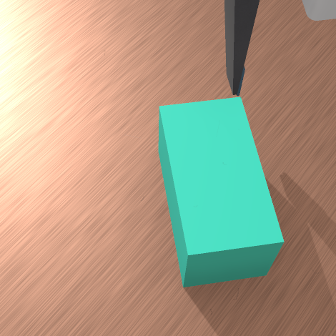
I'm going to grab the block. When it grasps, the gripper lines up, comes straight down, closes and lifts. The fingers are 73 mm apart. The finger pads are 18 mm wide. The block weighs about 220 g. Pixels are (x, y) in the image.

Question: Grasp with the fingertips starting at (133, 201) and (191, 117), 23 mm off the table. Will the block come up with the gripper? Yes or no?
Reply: No
